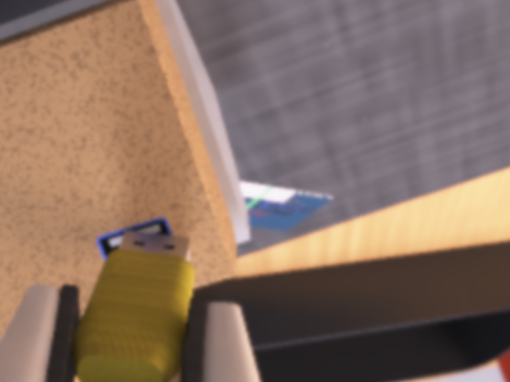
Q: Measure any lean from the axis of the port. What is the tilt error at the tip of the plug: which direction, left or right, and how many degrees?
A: Right, 2°
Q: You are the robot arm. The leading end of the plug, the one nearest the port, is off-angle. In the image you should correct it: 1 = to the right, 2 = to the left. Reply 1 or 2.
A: 2
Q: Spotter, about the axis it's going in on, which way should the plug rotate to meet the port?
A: Counterclockwise
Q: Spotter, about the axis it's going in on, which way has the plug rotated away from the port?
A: Clockwise
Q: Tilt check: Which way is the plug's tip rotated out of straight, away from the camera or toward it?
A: The tip is rotated 2° toward the camera.
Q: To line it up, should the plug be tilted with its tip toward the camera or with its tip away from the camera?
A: Tilt it 2° with its tip away from the camera.
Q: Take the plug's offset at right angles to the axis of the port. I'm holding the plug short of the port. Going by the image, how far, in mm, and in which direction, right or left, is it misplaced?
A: 3.8 mm, right
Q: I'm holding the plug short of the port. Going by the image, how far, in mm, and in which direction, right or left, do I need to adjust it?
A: 3.8 mm, left
